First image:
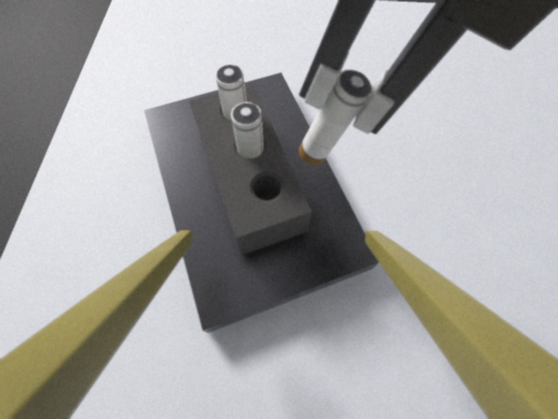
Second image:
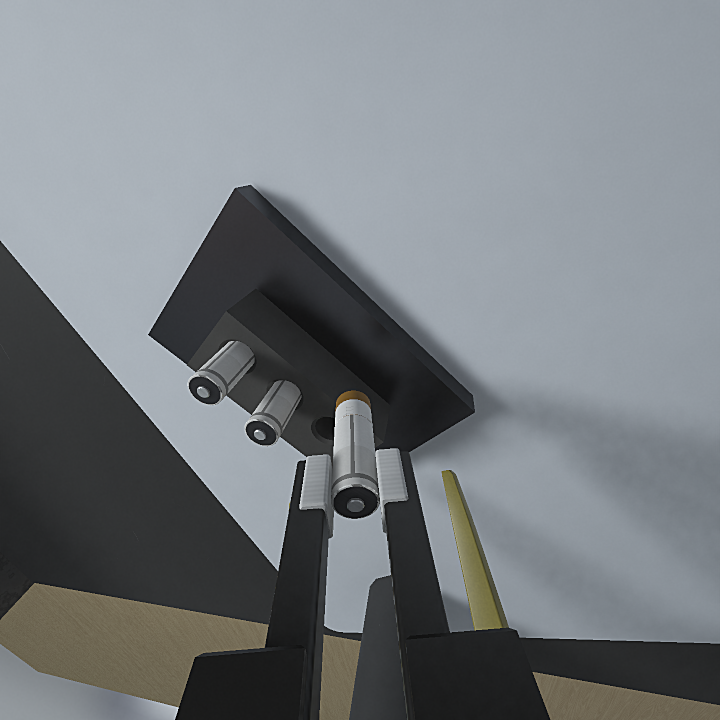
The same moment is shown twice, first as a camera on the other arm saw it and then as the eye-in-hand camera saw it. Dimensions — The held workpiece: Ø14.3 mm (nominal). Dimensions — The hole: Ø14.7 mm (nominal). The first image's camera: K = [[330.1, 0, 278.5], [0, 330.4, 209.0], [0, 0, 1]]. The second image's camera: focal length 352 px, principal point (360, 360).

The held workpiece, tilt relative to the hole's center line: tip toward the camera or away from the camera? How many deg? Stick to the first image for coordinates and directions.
away, 1°

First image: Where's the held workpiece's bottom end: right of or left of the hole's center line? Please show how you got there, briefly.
Tip at (312, 153), hole at (267, 186)
Gap along the axis ≈ 7.7 mm
Pushed straight in, it lands at (310, 161)
Its miss has a component of 42.1 px right
Scale that way ≈ 1.92 px/mm
Offset = 42.1 / 1.92 = 21.9 mm
So: right

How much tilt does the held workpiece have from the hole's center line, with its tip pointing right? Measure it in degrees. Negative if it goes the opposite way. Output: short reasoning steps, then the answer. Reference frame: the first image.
Tip at (312, 153)
50 mm back along its center line: (355, 83)
If it were straight, that would be at (325, 76)
The difference has a component of 31.2 px right
At about 2.69 px/mm, that's 31.2 / 2.69 = 11.6 mm
Its rear end leans asin(11.6 / 50) = 13° that way, so its tip points left
So: -13

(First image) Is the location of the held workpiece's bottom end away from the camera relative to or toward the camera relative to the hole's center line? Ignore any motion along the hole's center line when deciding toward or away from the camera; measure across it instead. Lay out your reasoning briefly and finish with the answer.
The first image: tip at (312, 153), hole at (267, 186)
The second image: tip at (353, 404), hole at (329, 431)
Let g be the gap along the axis, d the offset away from the first image's camera, and s the offset to the right in the first image
s ≈ 21.9 mm
In the first image it looks 15.5 mm out along the axis: 0.48 g + 0.87 d - 0.12 s = 15.5
In the second image it looks -13.5 mm out along the axis: 0.71 g - 0.52 d - 0.47 s = -13.5
Solving: g = 7.7 mm, d = 16.6 mm
So: away
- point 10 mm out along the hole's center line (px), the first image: (266, 176)
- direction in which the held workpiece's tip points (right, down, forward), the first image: [-0.23, 0.37, 0.90]
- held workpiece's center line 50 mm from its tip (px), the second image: (355, 503)
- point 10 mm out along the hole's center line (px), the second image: (323, 446)
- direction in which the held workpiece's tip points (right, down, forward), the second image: [-0.03, -0.46, 0.89]
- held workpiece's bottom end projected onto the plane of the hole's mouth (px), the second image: (356, 393)

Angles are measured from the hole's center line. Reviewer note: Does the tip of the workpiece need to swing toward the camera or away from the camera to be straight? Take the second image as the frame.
The tip needs to swing 8° toward the camera.

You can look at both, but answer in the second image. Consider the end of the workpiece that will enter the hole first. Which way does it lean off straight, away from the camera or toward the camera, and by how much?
Away from the camera, 8°

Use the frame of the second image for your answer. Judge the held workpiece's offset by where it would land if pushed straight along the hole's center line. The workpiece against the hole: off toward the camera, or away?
toward the camera

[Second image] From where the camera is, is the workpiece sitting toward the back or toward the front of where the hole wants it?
front

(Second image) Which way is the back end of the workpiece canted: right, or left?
It's canted right.
